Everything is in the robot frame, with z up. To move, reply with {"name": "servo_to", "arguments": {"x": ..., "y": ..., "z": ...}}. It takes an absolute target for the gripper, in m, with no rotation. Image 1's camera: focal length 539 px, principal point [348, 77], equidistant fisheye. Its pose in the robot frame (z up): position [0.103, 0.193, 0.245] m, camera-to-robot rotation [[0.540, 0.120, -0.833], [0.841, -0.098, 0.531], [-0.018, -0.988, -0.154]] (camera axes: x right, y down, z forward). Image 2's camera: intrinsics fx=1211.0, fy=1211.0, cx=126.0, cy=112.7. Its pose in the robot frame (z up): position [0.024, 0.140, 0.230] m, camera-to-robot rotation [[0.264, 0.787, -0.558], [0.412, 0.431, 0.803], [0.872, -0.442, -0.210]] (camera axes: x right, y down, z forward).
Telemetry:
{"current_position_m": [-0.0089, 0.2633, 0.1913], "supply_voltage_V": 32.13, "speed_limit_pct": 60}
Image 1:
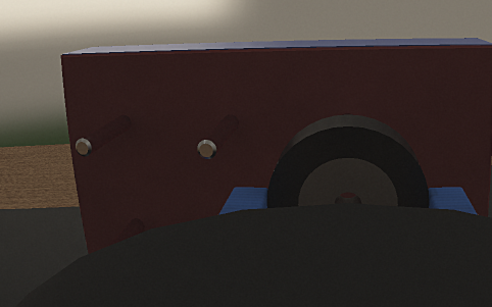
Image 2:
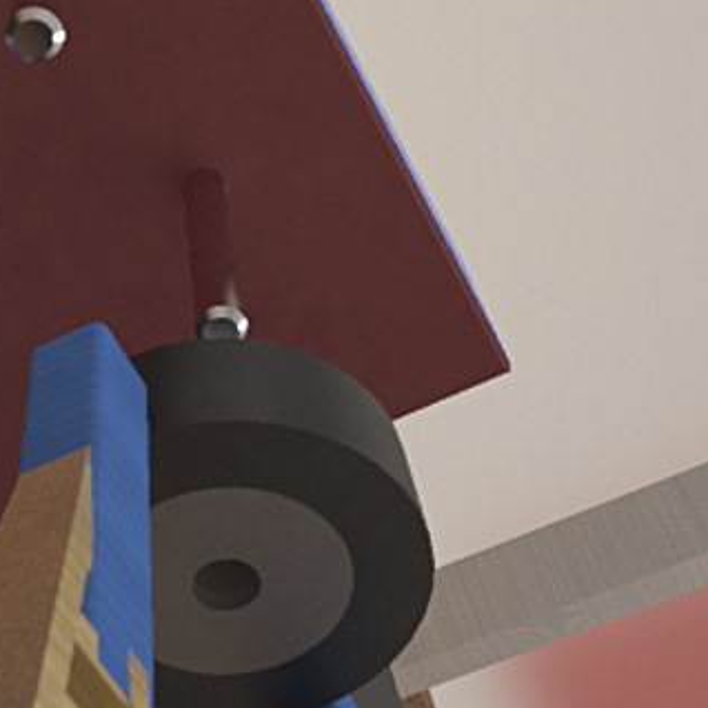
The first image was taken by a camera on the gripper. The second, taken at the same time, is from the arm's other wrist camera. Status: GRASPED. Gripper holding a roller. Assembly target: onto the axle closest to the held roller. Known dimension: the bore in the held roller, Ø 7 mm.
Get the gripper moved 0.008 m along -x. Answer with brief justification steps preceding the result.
Now at [-0.0089, 0.2633, 0.1913]
Move by [-0.0080, 0.0000, 0.0000]
x: -0.0089 - 0.0080 = -0.0169
y: 0.2633 + 0.0000 = 0.2633
z: 0.1913 + 0.0000 = 0.1913
Answer: {"name": "servo_to", "arguments": {"x": -0.0169, "y": 0.2633, "z": 0.1913}}
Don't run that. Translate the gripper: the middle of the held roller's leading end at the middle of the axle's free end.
{"name": "servo_to", "arguments": {"x": -0.0314, "y": 0.2775, "z": 0.1940}}
